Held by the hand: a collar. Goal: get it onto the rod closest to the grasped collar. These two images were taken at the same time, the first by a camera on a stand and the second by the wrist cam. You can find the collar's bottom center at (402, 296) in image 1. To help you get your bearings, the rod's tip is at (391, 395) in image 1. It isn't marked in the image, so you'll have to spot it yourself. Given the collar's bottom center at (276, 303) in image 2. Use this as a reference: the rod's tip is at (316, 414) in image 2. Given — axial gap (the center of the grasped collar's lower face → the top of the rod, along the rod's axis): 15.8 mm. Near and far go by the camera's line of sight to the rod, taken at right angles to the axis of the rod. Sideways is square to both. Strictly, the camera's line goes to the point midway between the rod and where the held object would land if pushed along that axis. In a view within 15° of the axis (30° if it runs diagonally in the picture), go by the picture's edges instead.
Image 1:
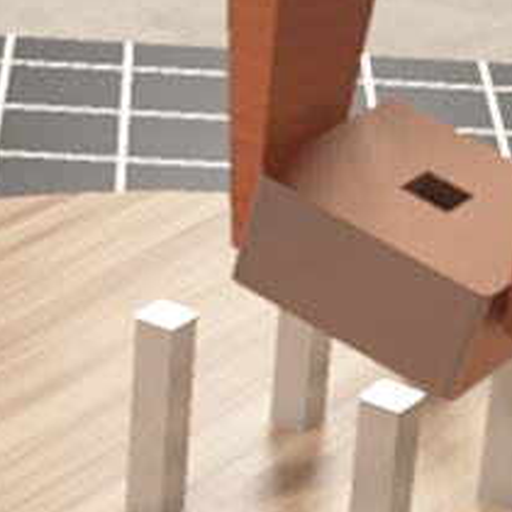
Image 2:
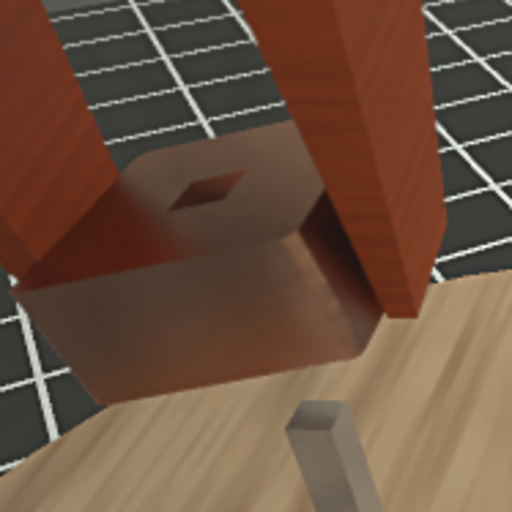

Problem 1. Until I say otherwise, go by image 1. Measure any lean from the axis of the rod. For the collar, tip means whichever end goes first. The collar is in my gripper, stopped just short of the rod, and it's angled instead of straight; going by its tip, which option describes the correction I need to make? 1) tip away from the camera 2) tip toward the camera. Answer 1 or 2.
2
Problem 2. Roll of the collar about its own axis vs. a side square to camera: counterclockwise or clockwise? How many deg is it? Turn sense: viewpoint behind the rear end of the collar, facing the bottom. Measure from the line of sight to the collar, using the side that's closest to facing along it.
clockwise, 21°
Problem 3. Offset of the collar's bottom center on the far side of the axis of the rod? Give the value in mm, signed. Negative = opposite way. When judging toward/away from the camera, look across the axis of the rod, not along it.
-3
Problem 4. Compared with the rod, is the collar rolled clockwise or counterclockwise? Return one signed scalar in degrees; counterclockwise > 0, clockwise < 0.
3
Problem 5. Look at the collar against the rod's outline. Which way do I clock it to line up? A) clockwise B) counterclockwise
A
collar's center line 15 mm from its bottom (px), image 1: (435, 197)
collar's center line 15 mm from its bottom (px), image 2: (211, 197)
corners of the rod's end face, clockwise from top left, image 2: (301, 399), (347, 401), (331, 430), (284, 429)
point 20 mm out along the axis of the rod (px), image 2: (270, 286)
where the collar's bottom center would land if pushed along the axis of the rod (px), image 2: (312, 402)
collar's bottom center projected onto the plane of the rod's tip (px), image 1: (390, 405)
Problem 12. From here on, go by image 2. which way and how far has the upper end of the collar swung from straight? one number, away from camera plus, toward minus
+6°
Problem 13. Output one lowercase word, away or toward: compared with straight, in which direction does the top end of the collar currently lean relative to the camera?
away
